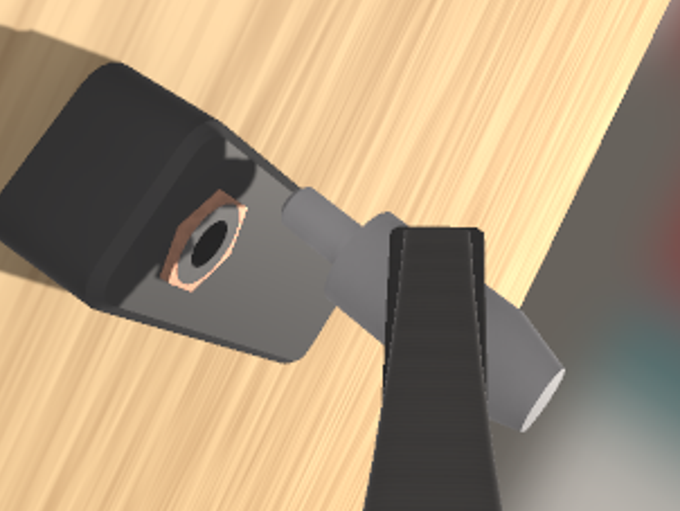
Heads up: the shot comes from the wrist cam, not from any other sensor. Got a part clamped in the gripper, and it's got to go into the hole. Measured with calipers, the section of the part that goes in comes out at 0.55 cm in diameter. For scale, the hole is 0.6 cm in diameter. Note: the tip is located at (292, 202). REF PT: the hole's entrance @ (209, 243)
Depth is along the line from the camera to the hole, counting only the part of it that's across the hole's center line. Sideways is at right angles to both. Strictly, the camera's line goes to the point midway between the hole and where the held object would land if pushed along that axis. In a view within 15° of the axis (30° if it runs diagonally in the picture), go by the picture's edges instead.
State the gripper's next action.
Swing the part's back end 6 deg up in the image, pivoting on its tip. Move the part 9 mm down in the image and 6 mm closer to the camera. Then guide it straight in.
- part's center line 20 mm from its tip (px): (420, 302)
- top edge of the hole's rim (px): (224, 220)
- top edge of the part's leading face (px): (303, 189)
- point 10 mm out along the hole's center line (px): (277, 289)
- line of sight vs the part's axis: 65 deg
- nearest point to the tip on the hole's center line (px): (232, 258)
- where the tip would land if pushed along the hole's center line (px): (270, 188)
